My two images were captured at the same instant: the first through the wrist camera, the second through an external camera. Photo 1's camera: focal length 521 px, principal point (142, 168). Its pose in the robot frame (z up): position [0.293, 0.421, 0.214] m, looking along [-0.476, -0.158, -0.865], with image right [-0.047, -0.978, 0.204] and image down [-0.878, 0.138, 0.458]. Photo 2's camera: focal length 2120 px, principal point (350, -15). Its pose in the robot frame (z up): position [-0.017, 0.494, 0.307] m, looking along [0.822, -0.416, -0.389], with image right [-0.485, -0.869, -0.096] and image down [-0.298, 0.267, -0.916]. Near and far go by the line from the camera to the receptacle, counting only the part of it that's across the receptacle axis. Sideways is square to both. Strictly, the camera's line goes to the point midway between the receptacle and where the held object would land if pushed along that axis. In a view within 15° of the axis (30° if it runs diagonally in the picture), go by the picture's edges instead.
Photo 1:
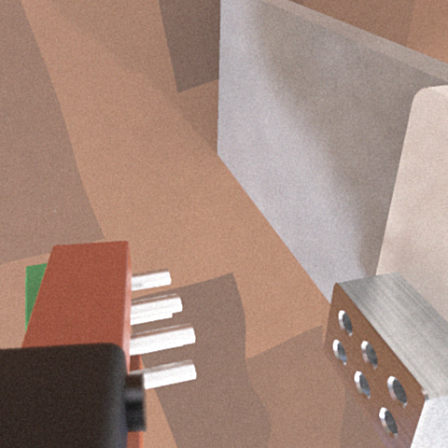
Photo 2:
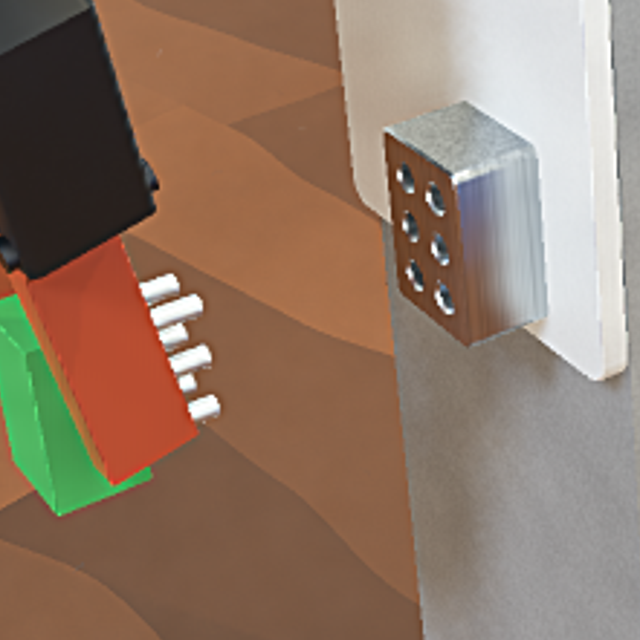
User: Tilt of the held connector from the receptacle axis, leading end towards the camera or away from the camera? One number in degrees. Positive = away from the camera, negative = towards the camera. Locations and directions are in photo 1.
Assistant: 0

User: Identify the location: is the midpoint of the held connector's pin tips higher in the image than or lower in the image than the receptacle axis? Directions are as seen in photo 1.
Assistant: Higher

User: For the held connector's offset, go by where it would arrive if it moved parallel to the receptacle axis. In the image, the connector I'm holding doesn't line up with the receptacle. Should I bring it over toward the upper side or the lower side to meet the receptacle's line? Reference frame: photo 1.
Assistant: lower

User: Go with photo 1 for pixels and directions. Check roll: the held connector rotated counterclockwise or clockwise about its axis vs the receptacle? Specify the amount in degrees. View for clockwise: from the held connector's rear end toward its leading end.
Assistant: Counterclockwise, 4 degrees
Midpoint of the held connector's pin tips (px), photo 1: (179, 319)
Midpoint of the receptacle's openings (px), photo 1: (365, 370)
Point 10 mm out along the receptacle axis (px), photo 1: (315, 381)
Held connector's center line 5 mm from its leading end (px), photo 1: (153, 324)
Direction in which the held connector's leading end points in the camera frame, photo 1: [0.98, -0.14, 0.16]
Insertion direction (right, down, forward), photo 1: [0.98, -0.14, 0.16]
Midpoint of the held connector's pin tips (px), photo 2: (194, 344)
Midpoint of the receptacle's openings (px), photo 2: (424, 237)
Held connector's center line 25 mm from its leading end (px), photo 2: (28, 406)
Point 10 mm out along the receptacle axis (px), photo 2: (363, 260)
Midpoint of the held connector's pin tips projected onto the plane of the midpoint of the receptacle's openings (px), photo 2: (393, 270)
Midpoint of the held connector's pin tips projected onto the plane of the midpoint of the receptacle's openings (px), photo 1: (343, 288)
